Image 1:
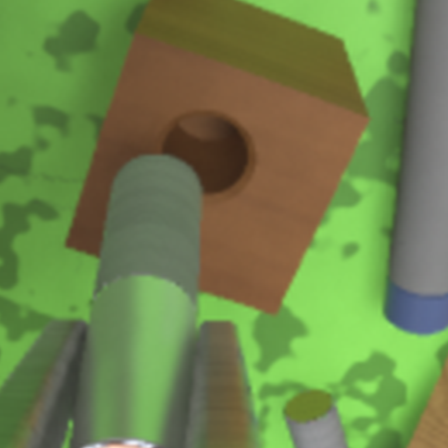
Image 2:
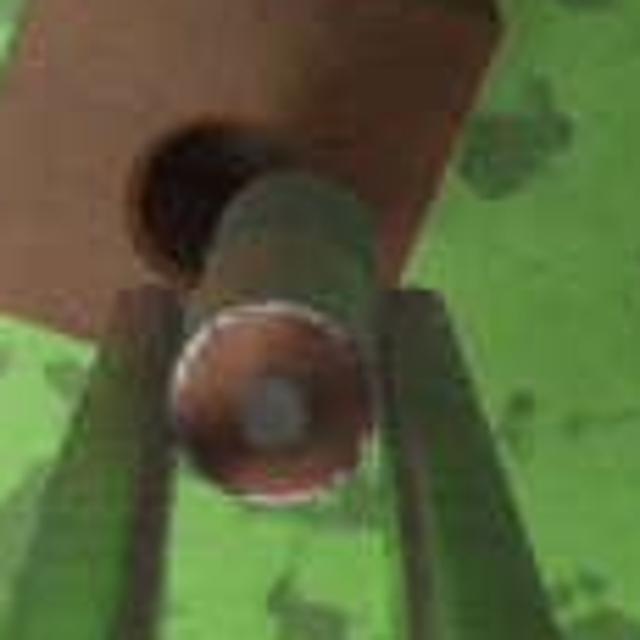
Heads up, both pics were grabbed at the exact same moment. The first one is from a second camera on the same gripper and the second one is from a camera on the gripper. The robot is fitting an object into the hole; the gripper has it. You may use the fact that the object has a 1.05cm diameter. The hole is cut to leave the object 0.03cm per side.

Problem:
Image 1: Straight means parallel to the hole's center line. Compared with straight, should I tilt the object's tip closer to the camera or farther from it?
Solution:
Farther from the camera.

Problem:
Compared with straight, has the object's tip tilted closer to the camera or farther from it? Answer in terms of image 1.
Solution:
Closer to the camera.

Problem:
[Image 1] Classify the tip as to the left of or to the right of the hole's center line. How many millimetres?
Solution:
left, 5.0 mm

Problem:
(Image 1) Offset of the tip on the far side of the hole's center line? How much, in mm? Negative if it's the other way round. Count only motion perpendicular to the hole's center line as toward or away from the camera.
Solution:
+1.0

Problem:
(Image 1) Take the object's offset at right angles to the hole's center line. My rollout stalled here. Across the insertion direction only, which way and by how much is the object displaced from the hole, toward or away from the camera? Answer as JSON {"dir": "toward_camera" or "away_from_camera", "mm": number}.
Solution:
{"dir": "away_from_camera", "mm": 1.0}
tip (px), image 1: (156, 191)
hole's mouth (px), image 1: (204, 158)
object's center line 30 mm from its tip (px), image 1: (138, 366)
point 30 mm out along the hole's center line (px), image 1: (190, 277)
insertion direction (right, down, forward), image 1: [0.01, -0.56, 0.83]
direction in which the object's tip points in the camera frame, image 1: [-0.02, -0.67, 0.75]
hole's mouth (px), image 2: (220, 205)
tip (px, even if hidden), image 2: (295, 248)
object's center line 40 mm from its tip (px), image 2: (275, 386)
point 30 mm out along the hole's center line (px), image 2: (207, 353)
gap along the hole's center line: 9.8 mm
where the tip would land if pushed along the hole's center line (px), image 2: (295, 205)
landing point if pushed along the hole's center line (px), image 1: (163, 159)

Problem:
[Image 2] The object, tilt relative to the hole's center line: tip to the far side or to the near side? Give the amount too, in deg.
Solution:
far side, 7°

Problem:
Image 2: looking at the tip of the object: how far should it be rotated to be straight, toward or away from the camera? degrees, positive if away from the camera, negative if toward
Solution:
-7°

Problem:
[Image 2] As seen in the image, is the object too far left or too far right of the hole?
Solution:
Too far right

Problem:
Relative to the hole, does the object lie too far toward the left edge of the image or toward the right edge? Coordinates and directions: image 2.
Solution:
It lies too far toward the right edge.
